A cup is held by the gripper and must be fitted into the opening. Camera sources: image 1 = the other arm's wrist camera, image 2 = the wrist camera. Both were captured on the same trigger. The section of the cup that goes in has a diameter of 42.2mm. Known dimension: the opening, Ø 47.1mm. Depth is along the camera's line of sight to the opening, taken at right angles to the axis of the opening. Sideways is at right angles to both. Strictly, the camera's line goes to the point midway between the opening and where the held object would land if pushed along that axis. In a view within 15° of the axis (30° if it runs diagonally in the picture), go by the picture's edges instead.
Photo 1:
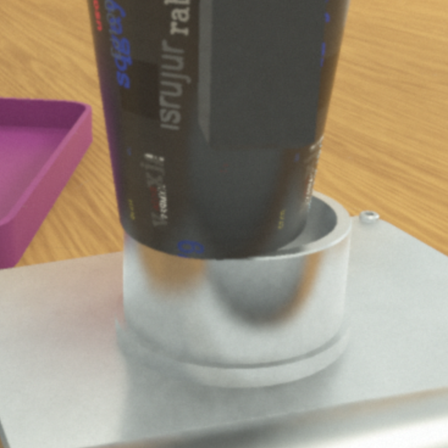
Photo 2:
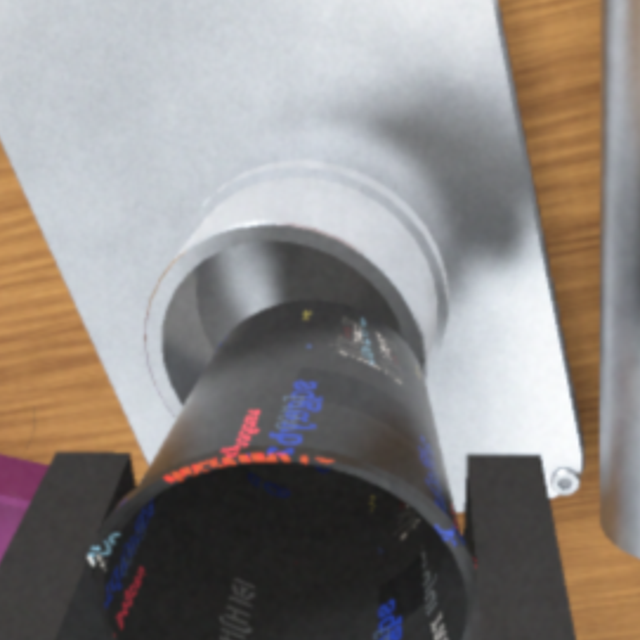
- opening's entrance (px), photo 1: (238, 211)
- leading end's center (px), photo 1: (213, 213)
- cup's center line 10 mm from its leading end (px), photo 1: (214, 172)
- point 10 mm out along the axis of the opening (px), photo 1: (240, 171)
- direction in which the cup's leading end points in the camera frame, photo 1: [-0.06, 0.90, 0.44]
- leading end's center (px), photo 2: (316, 402)
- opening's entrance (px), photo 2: (284, 361)
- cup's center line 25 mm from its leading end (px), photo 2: (305, 478)
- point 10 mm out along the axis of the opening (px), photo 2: (272, 387)
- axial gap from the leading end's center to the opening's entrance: 2.3 mm
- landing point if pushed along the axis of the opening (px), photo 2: (318, 396)
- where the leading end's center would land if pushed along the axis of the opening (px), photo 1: (213, 222)
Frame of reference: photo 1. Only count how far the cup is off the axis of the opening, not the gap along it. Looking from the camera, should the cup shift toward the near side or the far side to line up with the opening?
Far side
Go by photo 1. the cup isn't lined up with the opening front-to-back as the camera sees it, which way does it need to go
back, away from the camera
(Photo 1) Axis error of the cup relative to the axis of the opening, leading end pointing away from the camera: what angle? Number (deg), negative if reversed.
6
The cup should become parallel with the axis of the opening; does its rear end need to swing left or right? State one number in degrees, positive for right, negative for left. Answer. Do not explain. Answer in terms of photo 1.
0
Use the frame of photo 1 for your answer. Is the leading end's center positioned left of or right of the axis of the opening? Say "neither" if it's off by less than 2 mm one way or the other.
left
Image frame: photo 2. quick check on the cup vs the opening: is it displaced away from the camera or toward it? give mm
away from the camera, 4.2 mm
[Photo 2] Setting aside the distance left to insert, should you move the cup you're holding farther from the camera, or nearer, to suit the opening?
Nearer
